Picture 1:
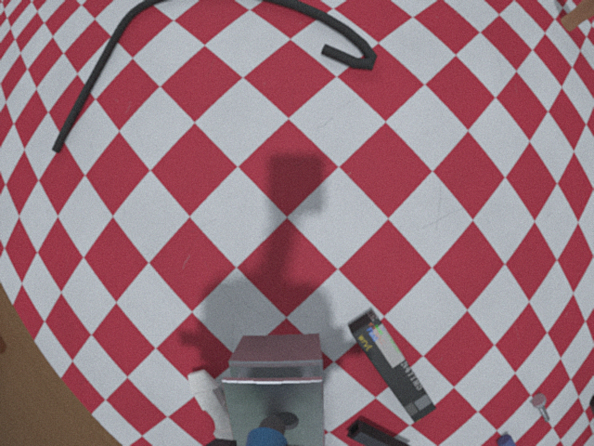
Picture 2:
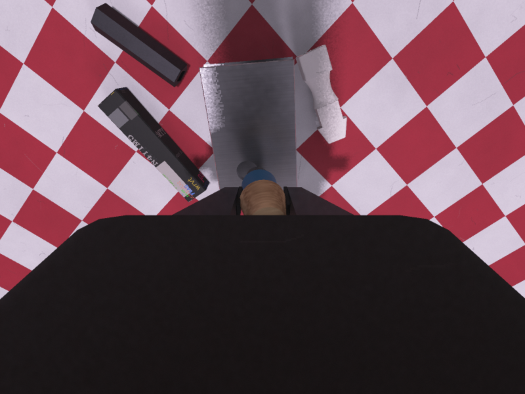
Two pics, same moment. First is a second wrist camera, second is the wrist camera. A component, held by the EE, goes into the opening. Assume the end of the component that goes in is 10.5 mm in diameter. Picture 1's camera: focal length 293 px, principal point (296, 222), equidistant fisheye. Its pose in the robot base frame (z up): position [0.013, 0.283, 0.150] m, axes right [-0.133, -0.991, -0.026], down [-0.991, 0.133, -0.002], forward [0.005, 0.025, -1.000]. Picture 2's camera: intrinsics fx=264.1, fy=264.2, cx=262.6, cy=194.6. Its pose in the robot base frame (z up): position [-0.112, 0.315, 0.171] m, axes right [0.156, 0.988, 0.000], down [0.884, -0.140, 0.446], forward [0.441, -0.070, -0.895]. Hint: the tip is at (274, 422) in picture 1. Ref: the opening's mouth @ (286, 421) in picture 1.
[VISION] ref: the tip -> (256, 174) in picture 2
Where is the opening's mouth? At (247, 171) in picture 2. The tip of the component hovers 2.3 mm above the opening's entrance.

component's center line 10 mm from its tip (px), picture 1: (269, 437)
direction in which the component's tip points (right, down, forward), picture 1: [0.13, 0.01, 0.99]
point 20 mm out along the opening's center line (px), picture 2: (244, 188)
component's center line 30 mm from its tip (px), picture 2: (263, 204)
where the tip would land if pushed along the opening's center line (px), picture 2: (256, 172)
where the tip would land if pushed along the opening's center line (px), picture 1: (274, 419)
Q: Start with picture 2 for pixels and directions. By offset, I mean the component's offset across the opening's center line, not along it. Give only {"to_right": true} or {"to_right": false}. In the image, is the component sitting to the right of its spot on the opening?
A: {"to_right": true}
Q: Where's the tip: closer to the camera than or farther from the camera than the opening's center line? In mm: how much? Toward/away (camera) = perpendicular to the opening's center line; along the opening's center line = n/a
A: 0 mm
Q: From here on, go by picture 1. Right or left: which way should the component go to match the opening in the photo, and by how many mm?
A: Right, 5 mm
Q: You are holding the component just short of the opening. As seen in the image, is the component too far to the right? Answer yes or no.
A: No
